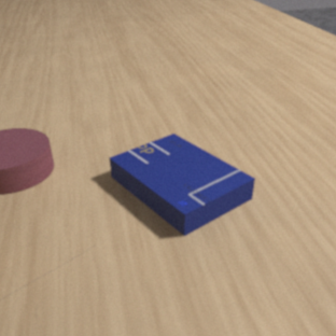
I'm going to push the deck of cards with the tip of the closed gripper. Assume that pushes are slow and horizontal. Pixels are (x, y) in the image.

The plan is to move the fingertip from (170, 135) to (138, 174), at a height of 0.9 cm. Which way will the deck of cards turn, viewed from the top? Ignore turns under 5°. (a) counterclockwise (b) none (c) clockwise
a

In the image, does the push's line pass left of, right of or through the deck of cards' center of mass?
Left of it

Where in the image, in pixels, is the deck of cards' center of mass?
(178, 177)
